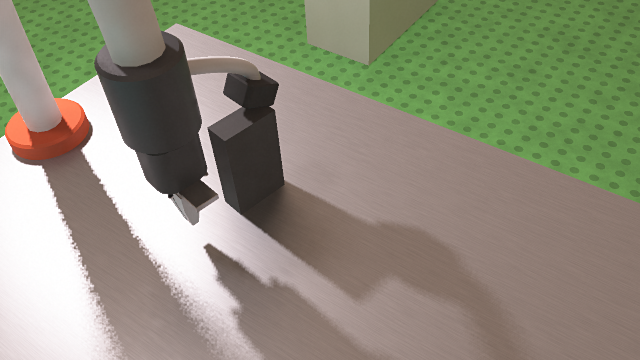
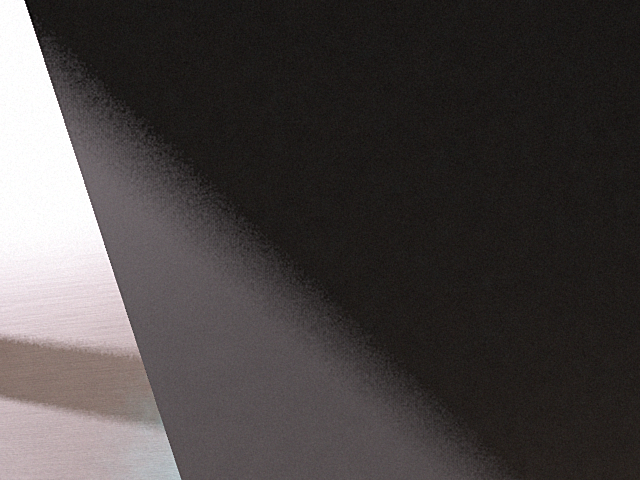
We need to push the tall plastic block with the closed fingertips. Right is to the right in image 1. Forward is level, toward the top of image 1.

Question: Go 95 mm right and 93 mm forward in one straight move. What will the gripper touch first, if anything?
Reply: The tall plastic block
